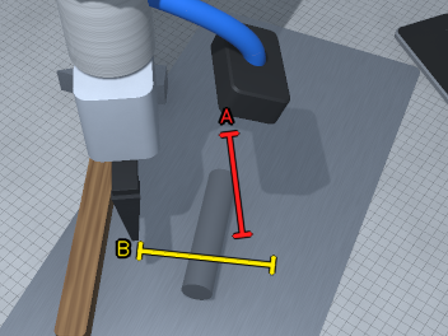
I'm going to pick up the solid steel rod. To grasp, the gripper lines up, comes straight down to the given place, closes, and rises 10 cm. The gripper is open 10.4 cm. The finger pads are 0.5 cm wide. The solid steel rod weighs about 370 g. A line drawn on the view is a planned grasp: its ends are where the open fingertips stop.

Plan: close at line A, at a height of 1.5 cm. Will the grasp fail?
Yes
